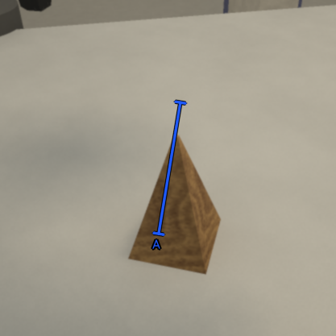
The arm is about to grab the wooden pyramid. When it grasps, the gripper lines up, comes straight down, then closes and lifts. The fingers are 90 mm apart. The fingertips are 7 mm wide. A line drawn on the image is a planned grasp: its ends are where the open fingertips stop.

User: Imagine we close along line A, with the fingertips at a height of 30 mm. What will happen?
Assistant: It's held firmly, and lifts cleanly.
